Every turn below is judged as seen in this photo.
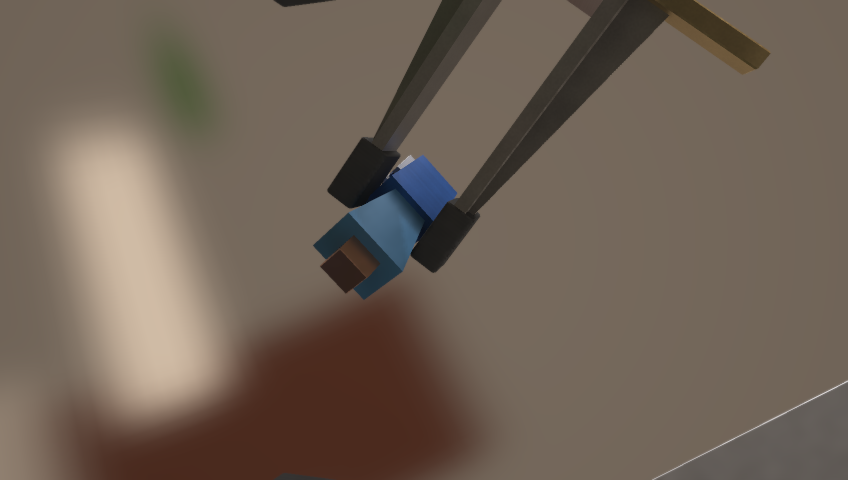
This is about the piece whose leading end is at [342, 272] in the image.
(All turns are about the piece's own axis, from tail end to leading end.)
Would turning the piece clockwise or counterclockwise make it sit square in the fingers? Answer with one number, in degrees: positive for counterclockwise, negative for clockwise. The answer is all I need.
+15
